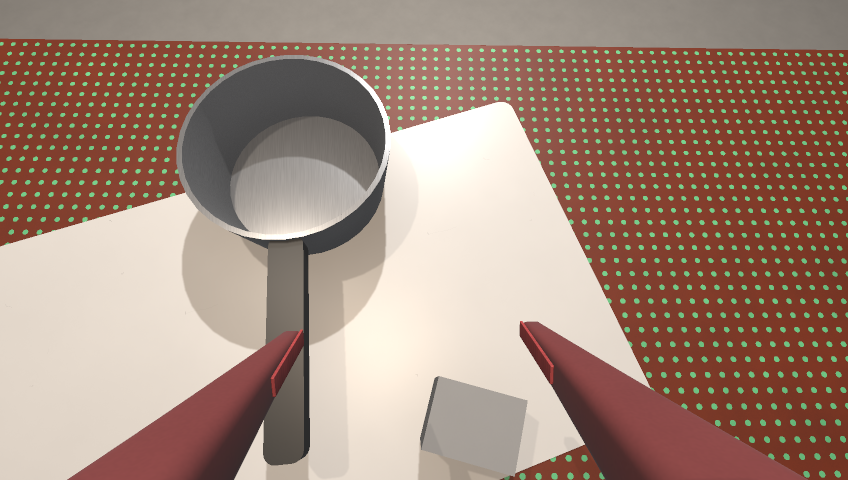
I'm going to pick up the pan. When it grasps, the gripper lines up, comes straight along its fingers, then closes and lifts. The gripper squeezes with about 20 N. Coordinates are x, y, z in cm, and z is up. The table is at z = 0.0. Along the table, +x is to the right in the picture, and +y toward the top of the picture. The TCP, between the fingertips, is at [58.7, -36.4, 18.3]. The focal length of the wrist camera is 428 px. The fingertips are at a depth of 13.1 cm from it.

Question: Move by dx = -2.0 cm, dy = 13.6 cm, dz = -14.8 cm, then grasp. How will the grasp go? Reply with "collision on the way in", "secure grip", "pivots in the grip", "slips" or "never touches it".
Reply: pivots in the grip

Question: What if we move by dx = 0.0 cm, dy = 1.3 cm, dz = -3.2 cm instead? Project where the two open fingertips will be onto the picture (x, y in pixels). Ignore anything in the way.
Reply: [327, 311] and [498, 305]

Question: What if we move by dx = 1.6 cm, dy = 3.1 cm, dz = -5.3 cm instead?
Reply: [374, 279] and [521, 274]
